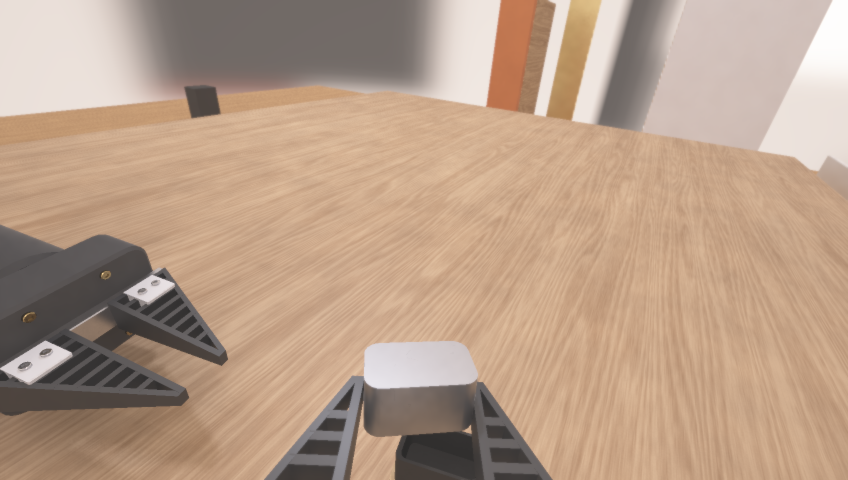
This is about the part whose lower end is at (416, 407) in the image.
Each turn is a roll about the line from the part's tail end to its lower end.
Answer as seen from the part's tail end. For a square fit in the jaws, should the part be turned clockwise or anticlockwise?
Clockwise

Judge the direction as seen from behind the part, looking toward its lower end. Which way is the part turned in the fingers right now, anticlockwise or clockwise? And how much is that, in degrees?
Anticlockwise, 8°

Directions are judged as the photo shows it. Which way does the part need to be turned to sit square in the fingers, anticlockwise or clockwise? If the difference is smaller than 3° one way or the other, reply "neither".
Clockwise
